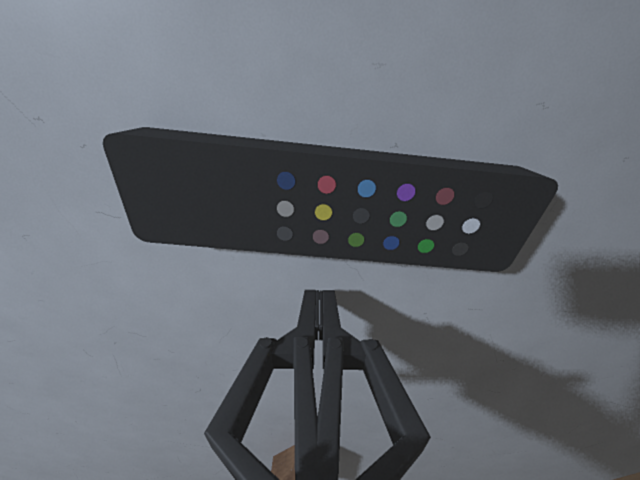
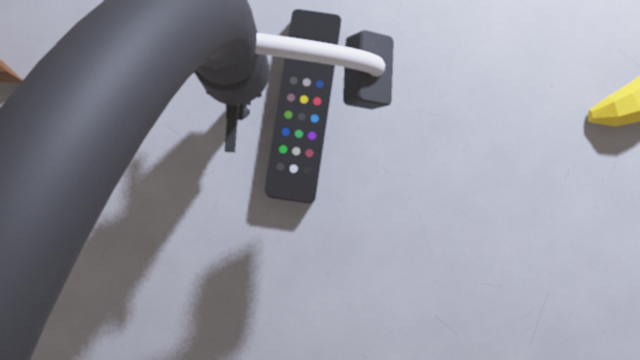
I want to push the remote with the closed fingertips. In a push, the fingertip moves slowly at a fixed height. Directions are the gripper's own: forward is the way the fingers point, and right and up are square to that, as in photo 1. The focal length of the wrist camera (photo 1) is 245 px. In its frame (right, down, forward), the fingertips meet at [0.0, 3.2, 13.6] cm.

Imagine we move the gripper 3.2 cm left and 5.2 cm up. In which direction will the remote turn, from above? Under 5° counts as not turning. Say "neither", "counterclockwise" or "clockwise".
clockwise

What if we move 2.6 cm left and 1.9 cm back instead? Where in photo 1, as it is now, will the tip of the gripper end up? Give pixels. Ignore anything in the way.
[266, 323]

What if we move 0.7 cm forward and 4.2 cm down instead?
[318, 335]

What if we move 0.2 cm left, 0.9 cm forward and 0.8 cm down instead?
[316, 295]

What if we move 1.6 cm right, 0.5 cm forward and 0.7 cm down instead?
[347, 299]
